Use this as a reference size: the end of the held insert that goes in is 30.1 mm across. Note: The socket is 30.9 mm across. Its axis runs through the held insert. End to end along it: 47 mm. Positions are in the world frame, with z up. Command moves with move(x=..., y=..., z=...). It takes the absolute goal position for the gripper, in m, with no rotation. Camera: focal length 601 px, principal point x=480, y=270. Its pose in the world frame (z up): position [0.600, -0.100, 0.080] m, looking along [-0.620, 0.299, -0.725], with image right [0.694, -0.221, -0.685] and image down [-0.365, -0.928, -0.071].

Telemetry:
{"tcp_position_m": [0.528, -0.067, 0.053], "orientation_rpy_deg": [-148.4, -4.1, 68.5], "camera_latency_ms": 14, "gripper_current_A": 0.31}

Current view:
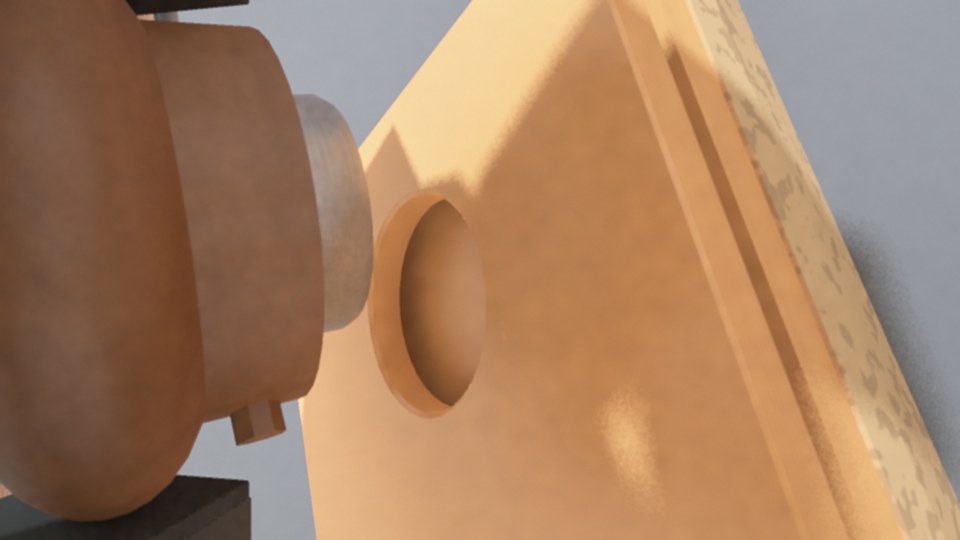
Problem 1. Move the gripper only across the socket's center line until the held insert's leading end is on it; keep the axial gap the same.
move(x=0.524, y=-0.078, z=0.052)
